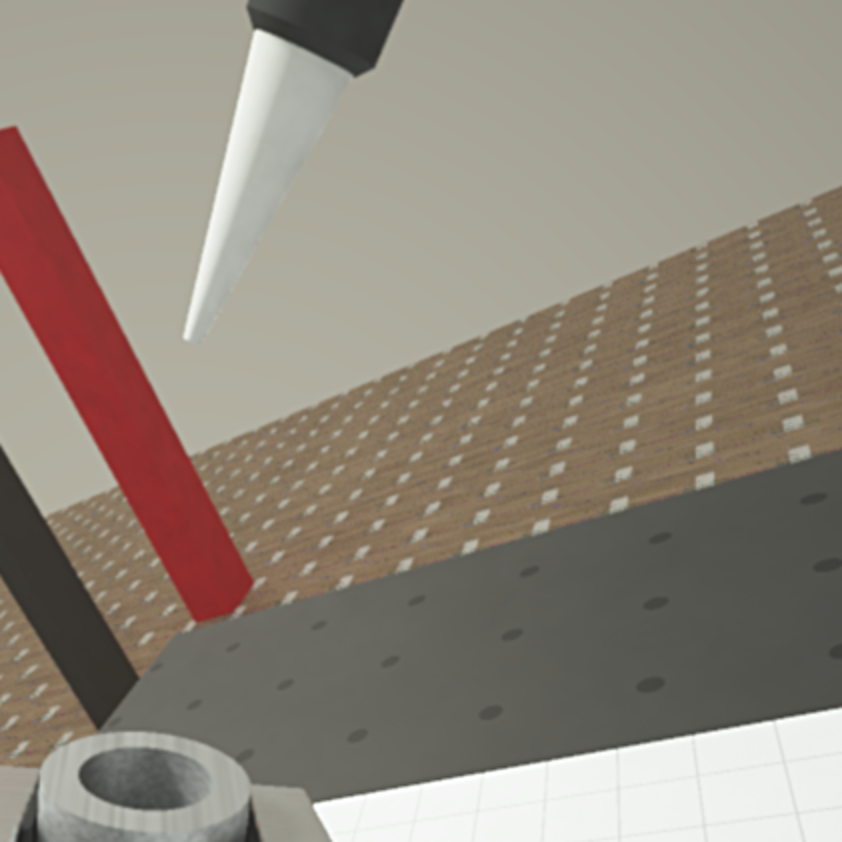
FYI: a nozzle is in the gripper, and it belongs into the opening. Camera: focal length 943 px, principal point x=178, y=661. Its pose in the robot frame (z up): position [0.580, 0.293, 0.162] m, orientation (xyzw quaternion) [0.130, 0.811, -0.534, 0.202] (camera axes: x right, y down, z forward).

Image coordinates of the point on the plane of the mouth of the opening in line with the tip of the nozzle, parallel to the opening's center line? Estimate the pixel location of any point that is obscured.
x=158, y=723
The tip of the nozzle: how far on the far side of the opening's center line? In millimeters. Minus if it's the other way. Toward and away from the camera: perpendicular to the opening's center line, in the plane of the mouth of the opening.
11.3
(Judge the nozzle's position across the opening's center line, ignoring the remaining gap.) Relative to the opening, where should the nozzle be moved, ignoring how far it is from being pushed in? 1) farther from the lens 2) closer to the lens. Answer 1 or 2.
2
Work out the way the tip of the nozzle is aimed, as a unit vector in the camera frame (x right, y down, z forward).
[-0.37, 0.79, 0.50]
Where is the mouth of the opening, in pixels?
x=146, y=776
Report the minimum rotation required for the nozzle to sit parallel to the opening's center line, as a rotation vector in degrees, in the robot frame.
[9, 17, 7]
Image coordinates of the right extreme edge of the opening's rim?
x=213, y=782
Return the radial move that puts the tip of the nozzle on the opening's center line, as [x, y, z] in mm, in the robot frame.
[0.4, 11.3, 0.9]
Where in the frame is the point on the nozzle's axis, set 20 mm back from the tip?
x=294, y=81
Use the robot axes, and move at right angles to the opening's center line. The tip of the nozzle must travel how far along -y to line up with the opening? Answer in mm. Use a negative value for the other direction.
-11.3
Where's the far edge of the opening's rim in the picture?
x=148, y=747
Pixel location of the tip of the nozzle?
x=192, y=340
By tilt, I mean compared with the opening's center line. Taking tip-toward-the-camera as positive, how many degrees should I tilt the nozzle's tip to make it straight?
11 degrees
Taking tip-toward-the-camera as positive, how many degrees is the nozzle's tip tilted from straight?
-11 degrees
